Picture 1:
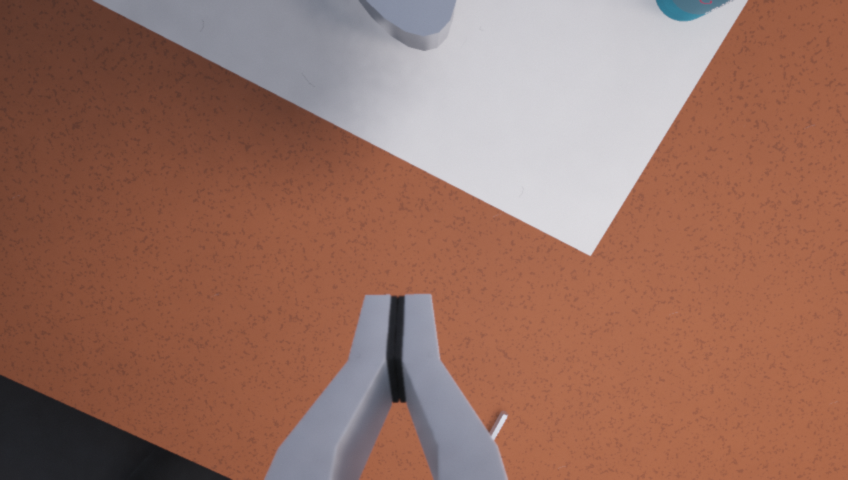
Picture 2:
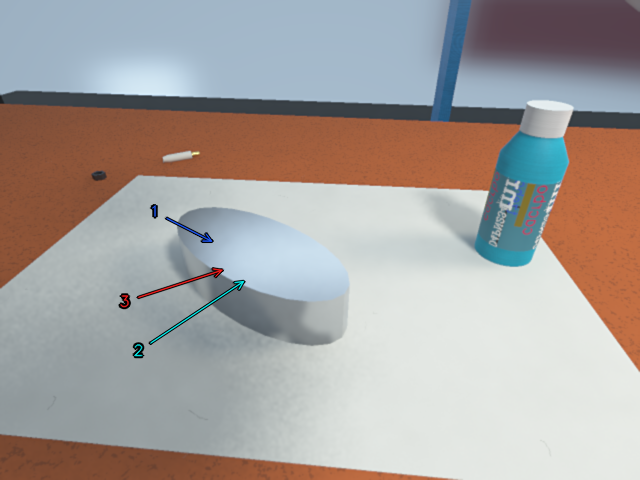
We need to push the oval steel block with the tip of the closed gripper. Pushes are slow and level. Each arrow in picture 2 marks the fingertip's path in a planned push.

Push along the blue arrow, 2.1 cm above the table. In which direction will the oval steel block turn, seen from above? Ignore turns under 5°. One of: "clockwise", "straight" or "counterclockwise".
straight
